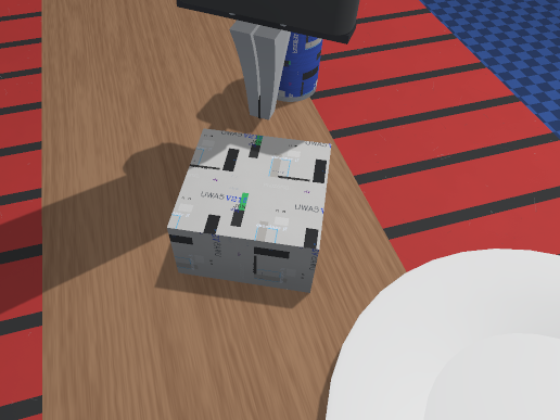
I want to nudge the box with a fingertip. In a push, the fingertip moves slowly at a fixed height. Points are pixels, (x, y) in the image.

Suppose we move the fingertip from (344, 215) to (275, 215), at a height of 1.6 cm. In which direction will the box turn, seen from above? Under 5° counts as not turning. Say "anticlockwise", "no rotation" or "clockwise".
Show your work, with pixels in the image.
In the image, it goes mostly left.
The center of mass is at (255, 208). Projected to the push's height, it's at (255, 217).
The push's line passes through the center of mass.
Pushing left, through the center of mass, slides it with almost no turn.
Answer: no rotation
